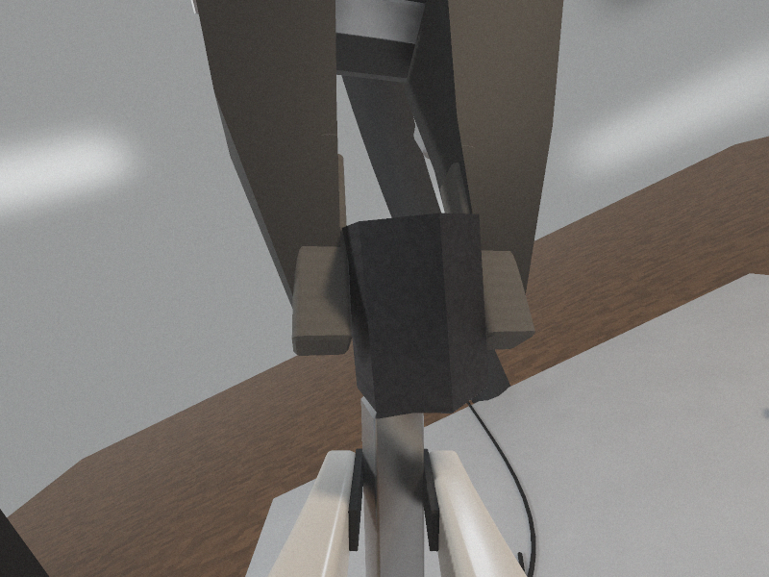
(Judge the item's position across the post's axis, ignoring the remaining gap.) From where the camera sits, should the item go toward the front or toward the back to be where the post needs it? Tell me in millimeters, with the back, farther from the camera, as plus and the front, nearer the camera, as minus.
+9 mm

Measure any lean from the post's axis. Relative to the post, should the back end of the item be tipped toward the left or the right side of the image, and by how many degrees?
Toward the right side, 4 degrees

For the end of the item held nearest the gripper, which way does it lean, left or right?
left

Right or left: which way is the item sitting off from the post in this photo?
right
